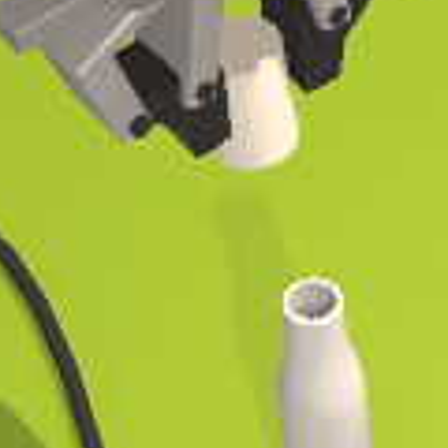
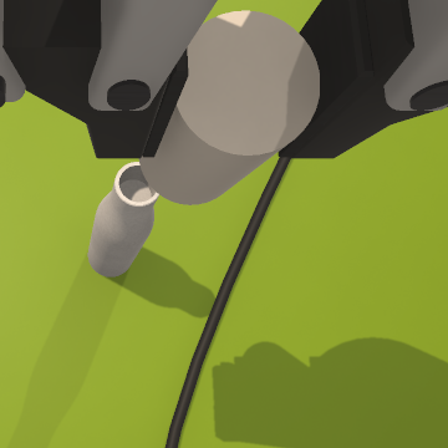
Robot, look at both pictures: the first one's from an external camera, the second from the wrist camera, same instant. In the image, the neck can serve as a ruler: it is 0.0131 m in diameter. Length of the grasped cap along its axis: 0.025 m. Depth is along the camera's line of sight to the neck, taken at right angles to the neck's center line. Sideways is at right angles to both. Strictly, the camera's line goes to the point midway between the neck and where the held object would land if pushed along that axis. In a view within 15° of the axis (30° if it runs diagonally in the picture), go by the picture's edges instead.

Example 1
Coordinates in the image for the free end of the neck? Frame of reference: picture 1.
(312, 301)
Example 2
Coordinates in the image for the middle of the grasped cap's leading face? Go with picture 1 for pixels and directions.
(255, 140)
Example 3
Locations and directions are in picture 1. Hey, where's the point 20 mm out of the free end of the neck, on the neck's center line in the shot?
(306, 238)
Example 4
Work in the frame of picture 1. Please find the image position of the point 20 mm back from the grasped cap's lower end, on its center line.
(239, 64)
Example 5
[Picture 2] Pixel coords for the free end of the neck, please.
(138, 183)
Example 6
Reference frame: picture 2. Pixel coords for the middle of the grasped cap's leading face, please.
(189, 154)
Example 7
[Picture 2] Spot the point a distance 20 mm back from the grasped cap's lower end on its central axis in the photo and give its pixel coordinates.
(232, 100)
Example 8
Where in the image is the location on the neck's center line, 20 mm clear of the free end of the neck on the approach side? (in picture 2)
(152, 146)
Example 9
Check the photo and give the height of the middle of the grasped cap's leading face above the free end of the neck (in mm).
40.5 mm
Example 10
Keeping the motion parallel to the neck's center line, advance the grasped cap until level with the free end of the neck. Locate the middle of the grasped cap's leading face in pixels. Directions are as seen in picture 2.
(147, 227)
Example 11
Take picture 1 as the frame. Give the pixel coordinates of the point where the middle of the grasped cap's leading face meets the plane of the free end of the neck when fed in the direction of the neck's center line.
(269, 271)
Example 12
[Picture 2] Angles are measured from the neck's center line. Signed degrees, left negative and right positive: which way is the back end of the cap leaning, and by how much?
+3°
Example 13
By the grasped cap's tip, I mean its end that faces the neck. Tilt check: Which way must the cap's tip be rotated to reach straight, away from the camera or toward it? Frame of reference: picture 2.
The tip must be rotated 6° toward the camera.
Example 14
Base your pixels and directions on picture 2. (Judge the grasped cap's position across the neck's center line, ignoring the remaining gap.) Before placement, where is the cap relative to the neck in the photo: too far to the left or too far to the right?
It's too far to the right.
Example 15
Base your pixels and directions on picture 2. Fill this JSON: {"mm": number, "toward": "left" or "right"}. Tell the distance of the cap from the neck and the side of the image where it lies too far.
{"mm": 7.3, "toward": "right"}
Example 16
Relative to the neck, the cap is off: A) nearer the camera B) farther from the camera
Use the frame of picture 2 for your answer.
A
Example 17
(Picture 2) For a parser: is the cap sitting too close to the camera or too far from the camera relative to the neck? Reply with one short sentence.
It is too close to the camera.
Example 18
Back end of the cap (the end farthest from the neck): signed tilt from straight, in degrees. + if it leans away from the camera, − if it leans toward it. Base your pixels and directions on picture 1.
6°
